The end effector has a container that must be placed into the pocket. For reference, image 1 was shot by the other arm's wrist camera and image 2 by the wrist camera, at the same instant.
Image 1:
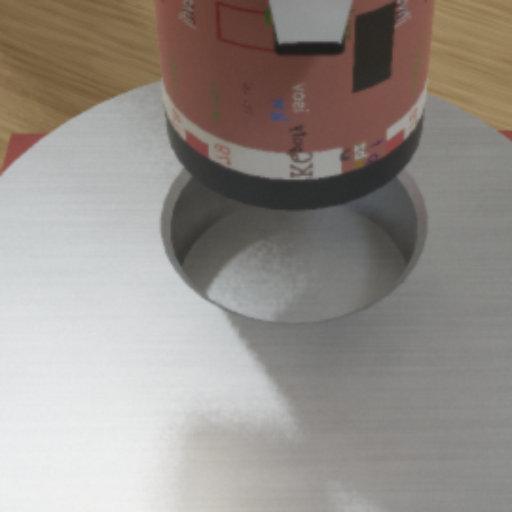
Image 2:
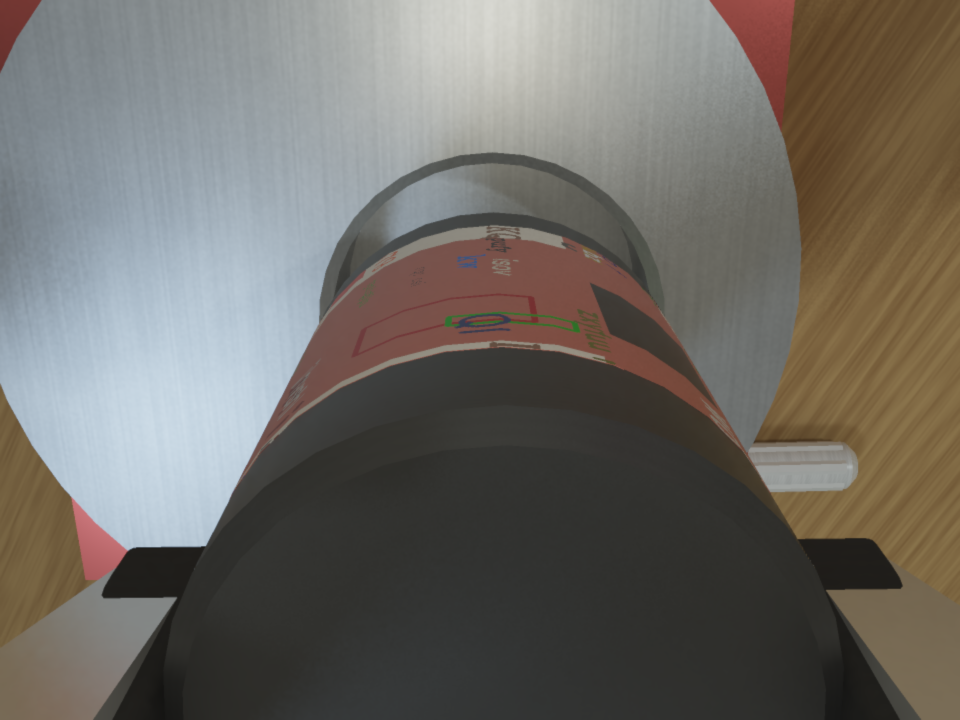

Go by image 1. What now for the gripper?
It's lined up and straight, so guide it straight in.
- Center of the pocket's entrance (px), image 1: (294, 215)
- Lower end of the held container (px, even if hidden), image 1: (294, 123)
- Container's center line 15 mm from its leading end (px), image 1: (294, 66)
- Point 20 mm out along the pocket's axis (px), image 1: (294, 150)
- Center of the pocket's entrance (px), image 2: (491, 327)
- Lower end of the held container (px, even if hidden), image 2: (492, 390)
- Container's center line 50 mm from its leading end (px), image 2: (499, 593)
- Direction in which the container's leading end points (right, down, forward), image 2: [0.00, -0.35, 0.94]
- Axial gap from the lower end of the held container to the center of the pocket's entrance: 27.8 mm
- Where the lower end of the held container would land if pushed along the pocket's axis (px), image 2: (491, 328)
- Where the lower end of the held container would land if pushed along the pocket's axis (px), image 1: (295, 215)
